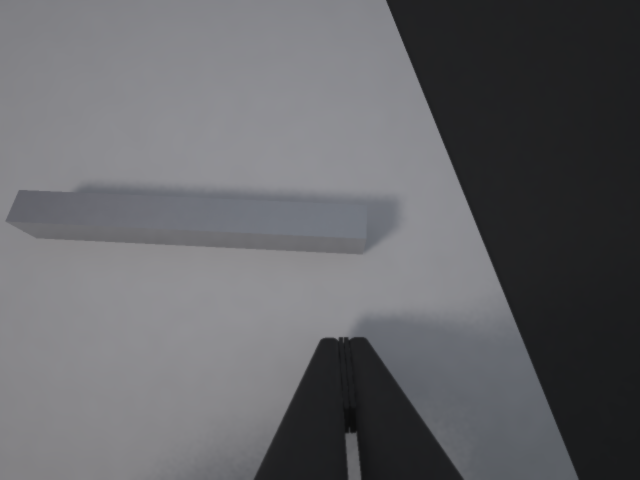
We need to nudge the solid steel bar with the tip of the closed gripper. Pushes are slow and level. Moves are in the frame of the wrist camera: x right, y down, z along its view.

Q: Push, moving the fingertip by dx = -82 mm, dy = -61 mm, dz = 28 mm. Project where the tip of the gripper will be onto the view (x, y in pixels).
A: [163, 199]

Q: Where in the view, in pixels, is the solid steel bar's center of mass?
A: [192, 222]

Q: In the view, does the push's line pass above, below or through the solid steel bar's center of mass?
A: Through it

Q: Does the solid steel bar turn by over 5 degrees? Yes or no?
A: No

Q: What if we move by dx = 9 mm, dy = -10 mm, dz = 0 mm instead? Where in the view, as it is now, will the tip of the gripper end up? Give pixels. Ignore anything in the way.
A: [365, 321]
